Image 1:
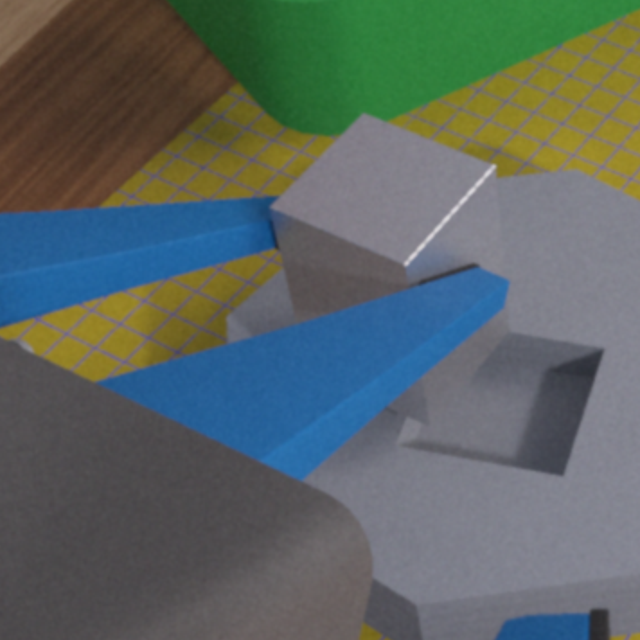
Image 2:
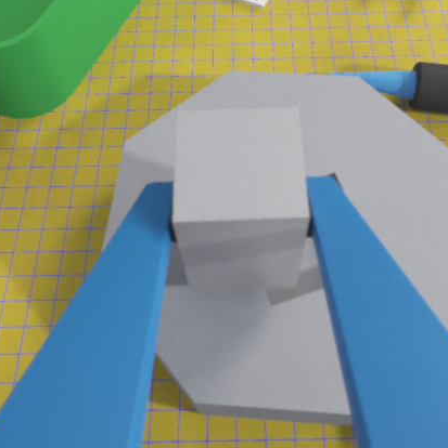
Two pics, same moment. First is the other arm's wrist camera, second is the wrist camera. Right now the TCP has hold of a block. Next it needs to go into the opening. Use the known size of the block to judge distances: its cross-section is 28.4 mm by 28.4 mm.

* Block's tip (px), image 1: (409, 350)
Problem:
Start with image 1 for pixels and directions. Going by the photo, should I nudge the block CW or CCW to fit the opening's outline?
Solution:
Nudge it 16° CCW.
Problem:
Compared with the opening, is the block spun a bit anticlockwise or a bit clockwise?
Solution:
clockwise
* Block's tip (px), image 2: (241, 239)
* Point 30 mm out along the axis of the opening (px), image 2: (313, 186)
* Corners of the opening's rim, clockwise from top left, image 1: (445, 320), (605, 348), (563, 476), (395, 445)
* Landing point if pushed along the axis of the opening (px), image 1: (413, 373)
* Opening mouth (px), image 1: (502, 395)
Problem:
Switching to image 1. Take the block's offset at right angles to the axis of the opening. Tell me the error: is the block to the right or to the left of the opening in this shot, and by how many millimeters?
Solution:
To the left, 16.9 millimeters
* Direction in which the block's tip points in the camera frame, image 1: [-0.02, 0.61, 0.79]
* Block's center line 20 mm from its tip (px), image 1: (398, 279)
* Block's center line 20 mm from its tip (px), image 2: (240, 208)
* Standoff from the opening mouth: 6.7 mm
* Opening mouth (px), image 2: (304, 234)
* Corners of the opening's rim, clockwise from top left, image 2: (233, 202), (334, 172), (381, 268), (270, 306)
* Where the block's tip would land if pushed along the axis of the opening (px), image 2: (242, 248)
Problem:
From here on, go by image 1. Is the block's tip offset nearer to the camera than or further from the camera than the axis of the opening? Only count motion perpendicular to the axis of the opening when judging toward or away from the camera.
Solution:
Further
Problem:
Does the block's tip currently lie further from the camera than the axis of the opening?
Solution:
Yes
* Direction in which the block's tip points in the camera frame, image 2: [0.01, 0.55, 0.84]
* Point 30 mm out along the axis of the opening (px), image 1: (492, 290)
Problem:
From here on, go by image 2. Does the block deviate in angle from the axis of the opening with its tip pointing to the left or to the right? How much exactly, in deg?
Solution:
0°
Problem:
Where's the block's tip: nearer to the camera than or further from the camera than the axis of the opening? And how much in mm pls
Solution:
6.2 mm nearer
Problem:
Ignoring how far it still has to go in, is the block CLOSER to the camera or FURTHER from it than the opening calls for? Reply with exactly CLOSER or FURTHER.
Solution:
CLOSER
